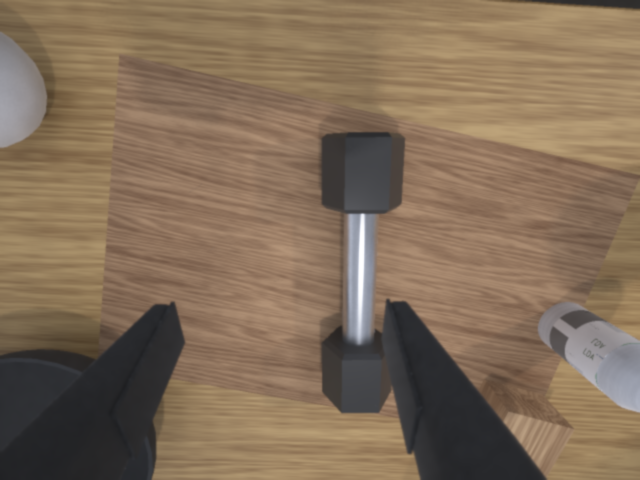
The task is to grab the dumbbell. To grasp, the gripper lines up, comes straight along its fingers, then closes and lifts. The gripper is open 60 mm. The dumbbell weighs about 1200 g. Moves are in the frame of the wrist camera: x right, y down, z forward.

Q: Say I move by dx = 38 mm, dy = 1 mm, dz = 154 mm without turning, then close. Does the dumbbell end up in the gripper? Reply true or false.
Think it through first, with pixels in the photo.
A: Open fingertips: [316, 274] and [398, 273]
Their height above the table: 22 mm
Way in: clear.
The fingers overlap it by 16 mm from their tips.
Width at the pads: 23 mm
Once gripped, the pads press on it head-on.
Weight: about 1200 g
Center of mass: [359, 276]
The pads can hold that.
Answer: true
